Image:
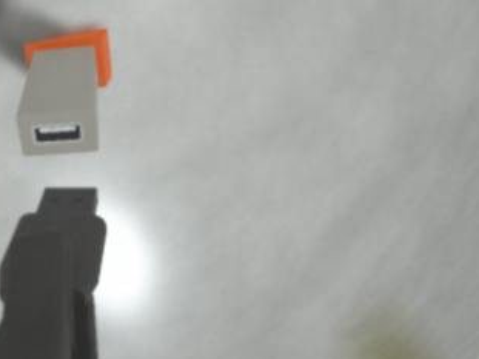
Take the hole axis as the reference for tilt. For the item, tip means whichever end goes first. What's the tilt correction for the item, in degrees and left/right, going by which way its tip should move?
7° left
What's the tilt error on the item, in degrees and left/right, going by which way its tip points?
7° right
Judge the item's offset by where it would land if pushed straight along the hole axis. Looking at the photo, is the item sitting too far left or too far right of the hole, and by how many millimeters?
Too far right, 5 mm
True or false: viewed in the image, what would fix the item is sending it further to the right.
False
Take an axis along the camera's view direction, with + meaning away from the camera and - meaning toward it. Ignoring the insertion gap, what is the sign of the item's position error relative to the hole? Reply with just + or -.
+
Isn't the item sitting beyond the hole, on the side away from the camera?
Yes
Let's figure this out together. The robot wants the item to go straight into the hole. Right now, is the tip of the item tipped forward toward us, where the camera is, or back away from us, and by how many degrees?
Back away from us, 5 degrees.
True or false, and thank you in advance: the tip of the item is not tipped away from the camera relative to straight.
False
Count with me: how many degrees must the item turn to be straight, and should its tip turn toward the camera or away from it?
5 degrees, toward the camera.
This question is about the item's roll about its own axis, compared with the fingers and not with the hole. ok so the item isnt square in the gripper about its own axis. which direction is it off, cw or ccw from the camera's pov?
cw
